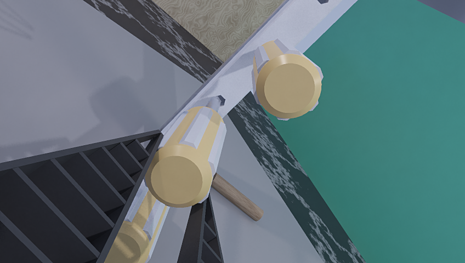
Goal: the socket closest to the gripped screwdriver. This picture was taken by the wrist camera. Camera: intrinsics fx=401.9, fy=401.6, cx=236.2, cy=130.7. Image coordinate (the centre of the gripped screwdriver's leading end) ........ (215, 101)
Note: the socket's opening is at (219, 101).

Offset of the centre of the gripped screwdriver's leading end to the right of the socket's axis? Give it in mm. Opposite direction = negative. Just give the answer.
-2
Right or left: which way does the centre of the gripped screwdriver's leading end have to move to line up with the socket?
right
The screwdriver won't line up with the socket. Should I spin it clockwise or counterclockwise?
Spin it 10° counterclockwise.
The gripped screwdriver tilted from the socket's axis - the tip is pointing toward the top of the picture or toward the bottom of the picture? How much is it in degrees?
down, 2 deg
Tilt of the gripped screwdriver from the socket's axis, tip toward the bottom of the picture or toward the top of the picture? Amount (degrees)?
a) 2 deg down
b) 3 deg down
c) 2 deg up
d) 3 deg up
a
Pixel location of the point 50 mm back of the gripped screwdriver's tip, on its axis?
(207, 118)
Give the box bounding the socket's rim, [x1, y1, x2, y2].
[212, 95, 225, 107]
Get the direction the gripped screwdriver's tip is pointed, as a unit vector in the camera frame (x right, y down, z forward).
[0.05, -0.27, 0.96]
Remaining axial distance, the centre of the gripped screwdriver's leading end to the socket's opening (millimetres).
Can't tell exactly from nearly end-on: roughly 0 to 13 mm. A look from the side would settle it.
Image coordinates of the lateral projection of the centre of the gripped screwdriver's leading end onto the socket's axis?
(218, 102)
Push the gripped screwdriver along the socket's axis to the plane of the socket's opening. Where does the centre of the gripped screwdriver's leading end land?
(215, 100)
